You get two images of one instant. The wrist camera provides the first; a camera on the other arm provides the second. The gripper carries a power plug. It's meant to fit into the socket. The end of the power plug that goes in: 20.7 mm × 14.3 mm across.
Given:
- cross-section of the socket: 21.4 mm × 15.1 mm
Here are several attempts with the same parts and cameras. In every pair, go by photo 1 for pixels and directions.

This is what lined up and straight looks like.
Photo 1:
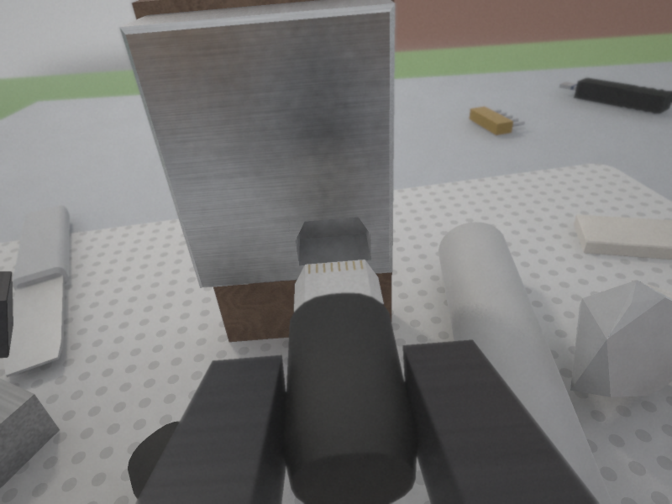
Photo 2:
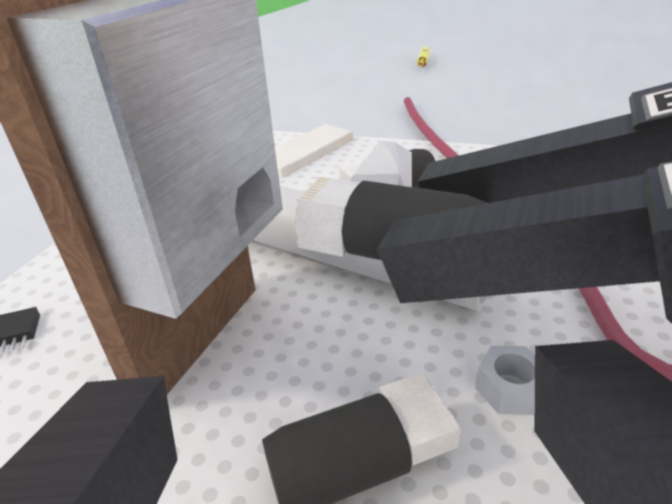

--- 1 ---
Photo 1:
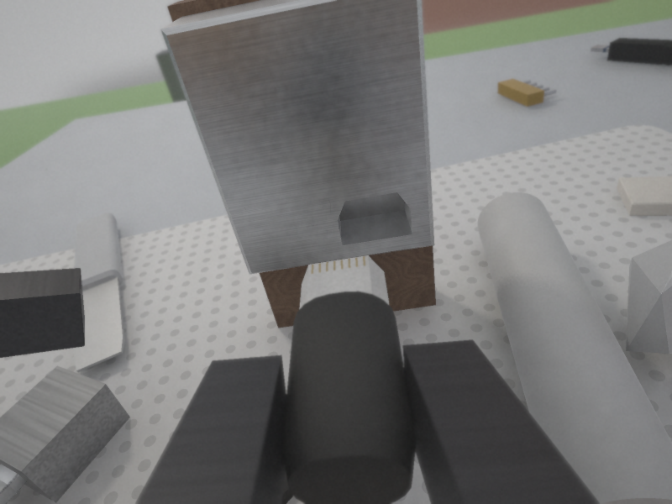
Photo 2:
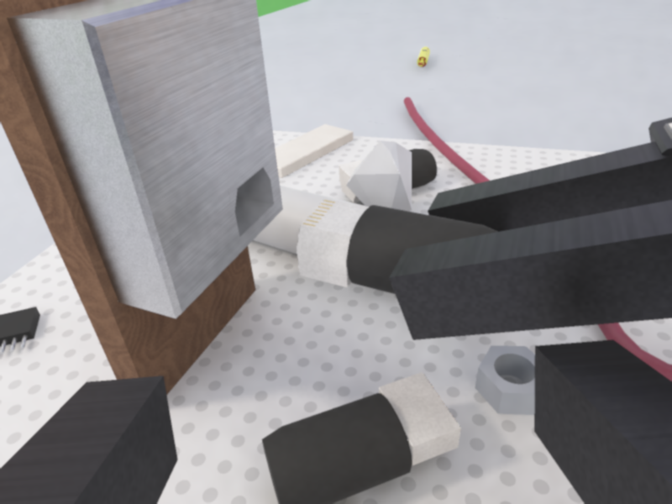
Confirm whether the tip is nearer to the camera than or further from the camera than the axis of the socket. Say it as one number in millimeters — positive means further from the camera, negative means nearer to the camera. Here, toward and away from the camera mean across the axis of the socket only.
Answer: 1.2
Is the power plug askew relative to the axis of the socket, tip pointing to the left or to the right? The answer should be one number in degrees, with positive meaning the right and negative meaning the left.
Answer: 2
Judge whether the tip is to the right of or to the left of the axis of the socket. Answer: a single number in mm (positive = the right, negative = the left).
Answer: -10.5
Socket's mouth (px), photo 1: (374, 219)
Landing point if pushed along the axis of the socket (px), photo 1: (339, 227)
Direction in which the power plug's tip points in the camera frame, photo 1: [0.00, -0.59, 0.81]

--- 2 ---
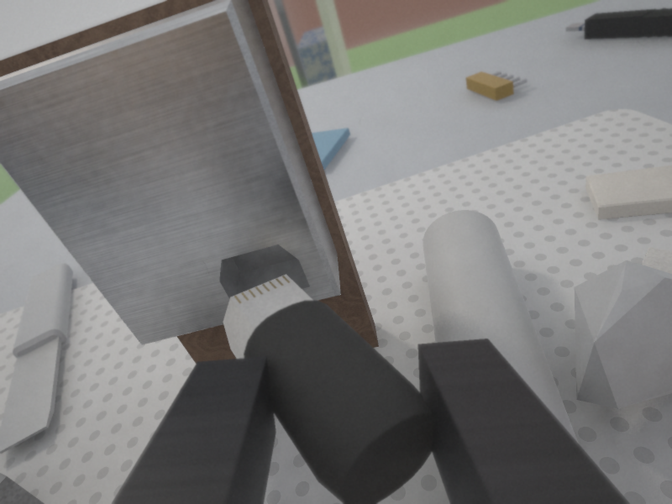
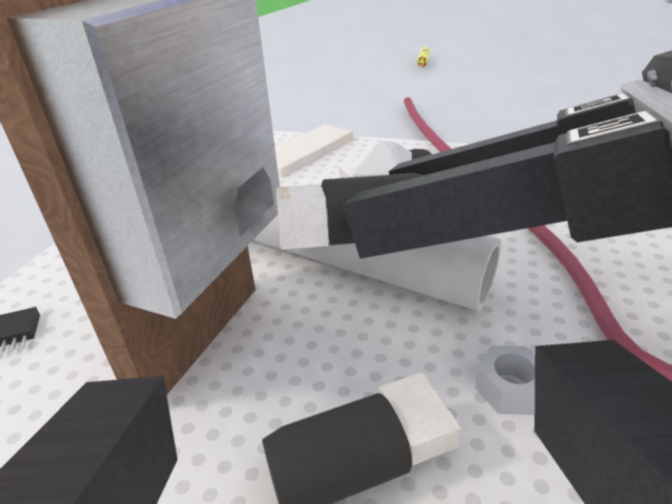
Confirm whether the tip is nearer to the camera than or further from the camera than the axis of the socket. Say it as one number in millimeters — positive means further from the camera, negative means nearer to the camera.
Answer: 4.0
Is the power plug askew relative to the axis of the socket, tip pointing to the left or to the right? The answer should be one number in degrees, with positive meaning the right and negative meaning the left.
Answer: -28
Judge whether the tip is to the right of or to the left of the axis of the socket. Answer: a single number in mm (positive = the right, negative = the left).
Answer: 1.8
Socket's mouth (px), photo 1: (260, 275)
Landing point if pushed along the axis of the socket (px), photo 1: (266, 288)
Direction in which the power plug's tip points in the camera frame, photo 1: [-0.53, -0.39, 0.75]

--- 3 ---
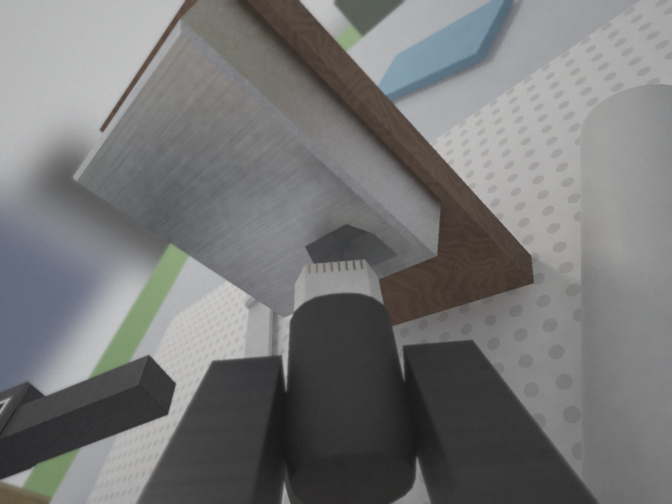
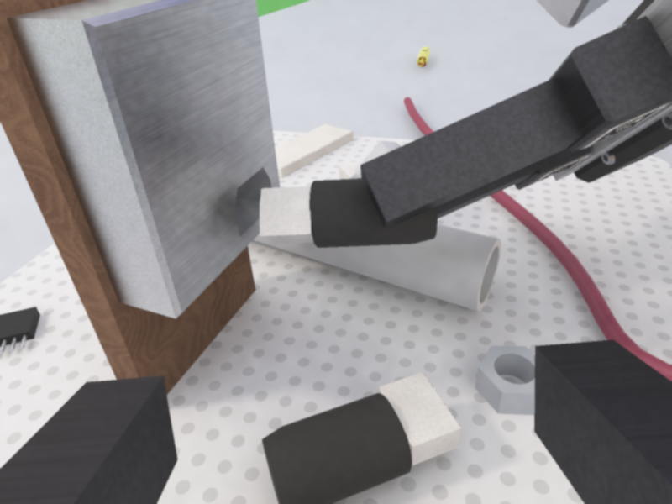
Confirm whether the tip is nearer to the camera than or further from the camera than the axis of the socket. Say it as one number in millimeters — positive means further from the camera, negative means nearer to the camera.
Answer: 5.1
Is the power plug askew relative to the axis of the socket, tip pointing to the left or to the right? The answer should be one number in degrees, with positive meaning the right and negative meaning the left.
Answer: -12
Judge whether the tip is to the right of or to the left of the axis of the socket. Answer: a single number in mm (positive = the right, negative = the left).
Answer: -0.3
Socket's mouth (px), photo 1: (345, 252)
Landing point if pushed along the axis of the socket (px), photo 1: (341, 264)
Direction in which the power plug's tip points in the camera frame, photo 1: [-0.04, -0.56, 0.82]
